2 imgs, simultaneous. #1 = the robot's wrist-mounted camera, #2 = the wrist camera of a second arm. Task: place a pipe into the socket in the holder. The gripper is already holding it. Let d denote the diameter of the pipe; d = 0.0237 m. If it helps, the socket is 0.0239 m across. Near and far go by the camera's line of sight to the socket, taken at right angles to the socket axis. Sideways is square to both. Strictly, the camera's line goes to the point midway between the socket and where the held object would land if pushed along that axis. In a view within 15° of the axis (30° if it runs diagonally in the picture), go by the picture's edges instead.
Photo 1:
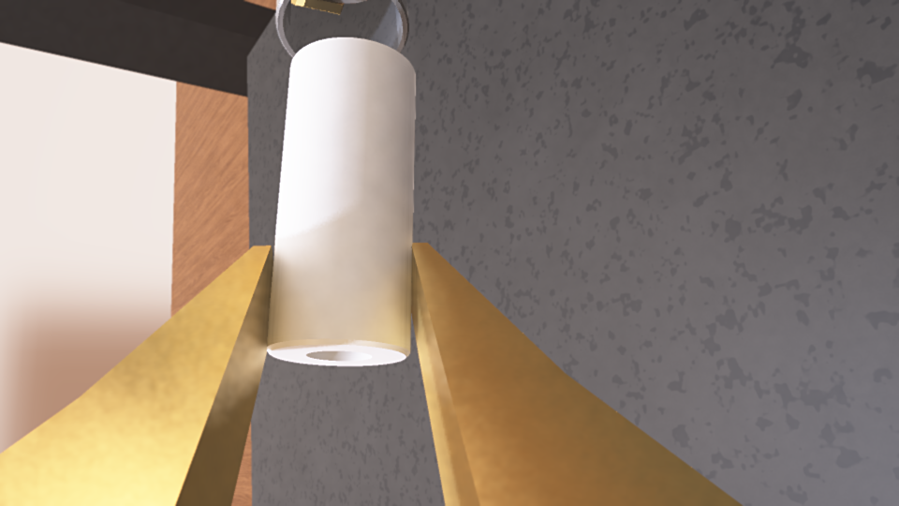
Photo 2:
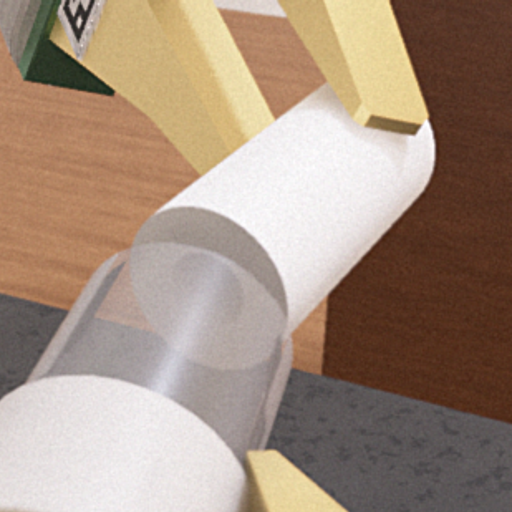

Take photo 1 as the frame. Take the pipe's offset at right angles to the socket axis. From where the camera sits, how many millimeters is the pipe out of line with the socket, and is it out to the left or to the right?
1.9 mm, to the right
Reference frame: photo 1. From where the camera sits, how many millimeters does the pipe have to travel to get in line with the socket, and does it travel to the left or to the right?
1.9 mm, to the left
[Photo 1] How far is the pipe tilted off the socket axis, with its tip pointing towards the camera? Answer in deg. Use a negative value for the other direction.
+14
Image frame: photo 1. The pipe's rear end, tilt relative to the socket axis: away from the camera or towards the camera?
away
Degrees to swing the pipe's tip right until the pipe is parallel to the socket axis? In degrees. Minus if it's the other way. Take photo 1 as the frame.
-4
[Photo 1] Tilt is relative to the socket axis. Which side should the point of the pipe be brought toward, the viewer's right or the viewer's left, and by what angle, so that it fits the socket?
The viewer's left, 4°
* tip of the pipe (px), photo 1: [354, 75]
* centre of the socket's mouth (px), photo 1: [343, 29]
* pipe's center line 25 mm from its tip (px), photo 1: [347, 196]
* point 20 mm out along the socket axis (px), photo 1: [344, 100]
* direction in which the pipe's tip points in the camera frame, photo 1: [0.00, -0.95, 0.31]
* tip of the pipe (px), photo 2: [206, 290]
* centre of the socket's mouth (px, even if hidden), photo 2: [185, 337]
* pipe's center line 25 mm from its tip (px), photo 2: [290, 214]
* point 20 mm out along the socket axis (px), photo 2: [224, 252]
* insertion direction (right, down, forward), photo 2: [-0.22, 0.64, -0.74]
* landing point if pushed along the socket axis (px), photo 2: [179, 348]
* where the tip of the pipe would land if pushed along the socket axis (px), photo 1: [353, 30]
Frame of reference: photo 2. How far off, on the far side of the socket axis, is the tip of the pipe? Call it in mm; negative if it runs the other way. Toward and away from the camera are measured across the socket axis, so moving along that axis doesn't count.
+1.9
